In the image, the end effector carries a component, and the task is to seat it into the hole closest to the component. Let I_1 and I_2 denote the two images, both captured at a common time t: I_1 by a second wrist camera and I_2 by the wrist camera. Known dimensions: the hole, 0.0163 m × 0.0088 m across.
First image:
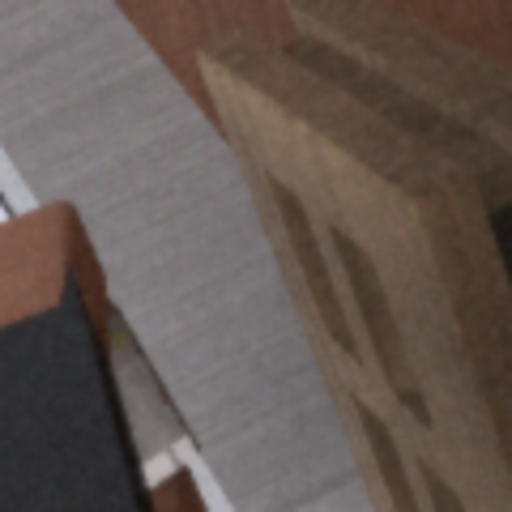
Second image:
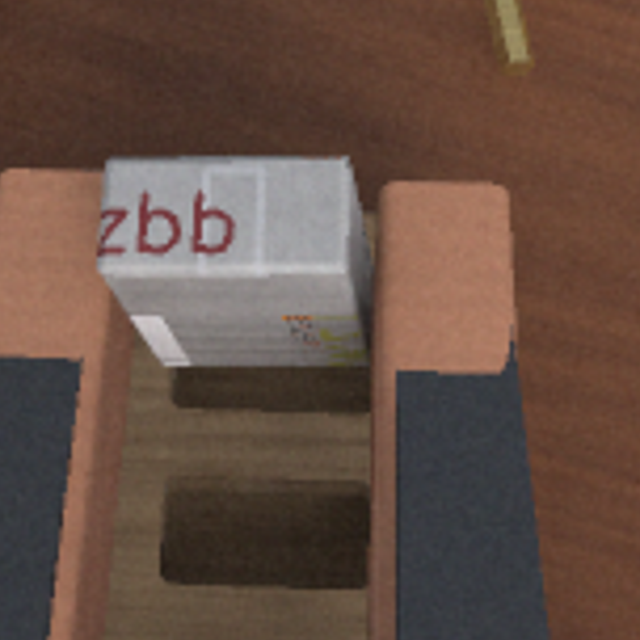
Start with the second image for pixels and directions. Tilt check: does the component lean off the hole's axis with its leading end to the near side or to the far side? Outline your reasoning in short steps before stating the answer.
Leading end at (268, 317)
20 mm back along its center line: (225, 219)
If it were straight, that would be at (261, 205)
The difference has a component of 10.9 px to the near side
At about 15.03 px/mm, that's 10.9 / 15.03 = 0.7 mm
Its tail end leans asin(0.7 / 20) = 2° that way, so its leading end points to the far side
Answer: Far side
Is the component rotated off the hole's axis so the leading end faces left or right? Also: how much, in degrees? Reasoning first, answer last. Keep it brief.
Leading end at (268, 317)
20 mm back along its center line: (225, 219)
If it were straight, that would be at (261, 205)
The difference has a component of 36.5 px left
At about 16.41 px/mm, that's 36.5 / 16.41 = 2.2 mm
Its tail end leans asin(2.2 / 20) = 6° that way, so its leading end points right
Answer: Right, 6 degrees
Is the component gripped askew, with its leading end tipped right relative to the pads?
Yes
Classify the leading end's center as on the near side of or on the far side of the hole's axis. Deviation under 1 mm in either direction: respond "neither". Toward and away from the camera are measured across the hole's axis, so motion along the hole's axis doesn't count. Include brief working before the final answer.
The second image: leading end at (268, 317), hole at (273, 359)
The first image: leading end at (147, 365), hole at (313, 268)
Let g be the gap along the axis, d the offset away from the second image's camera, and s the offset to the right in the second image
s ≈ -0.2 mm
In the second image it looks 3.0 mm out along the axis: 0.32 g + 0.95 d = 3.0
In the first image it looks 15.2 mm out along the axis: 0.98 g + 0.19 d - 0.07 s = 15.2
Solving: g = 15.9 mm, d = -2.2 mm
Answer: Near side
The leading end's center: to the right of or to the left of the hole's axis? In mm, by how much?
Left, 0.2 mm
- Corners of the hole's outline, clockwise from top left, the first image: (262, 167), (299, 197), (366, 370), (326, 333)
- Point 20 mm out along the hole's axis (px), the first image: (94, 378)
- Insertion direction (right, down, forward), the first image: [0.89, -0.44, 0.08]
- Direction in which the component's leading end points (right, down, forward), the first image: [0.83, -0.55, 0.08]
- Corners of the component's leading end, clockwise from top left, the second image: (173, 274), (367, 273), (366, 361), (168, 361)
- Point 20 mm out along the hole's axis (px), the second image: (268, 268)
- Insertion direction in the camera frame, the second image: [-0.03, 0.51, 0.86]
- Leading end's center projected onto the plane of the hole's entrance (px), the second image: (272, 385)
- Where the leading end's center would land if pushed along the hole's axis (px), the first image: (323, 277)
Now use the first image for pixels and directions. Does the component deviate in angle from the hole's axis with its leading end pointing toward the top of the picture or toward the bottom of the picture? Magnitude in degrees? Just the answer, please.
Up, 7 degrees
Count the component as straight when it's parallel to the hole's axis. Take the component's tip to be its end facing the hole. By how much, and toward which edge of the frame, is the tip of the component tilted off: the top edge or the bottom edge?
7° toward the top edge
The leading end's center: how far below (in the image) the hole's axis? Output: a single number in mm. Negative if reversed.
1.0
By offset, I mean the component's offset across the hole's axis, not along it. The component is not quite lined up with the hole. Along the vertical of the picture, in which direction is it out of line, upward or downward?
Downward
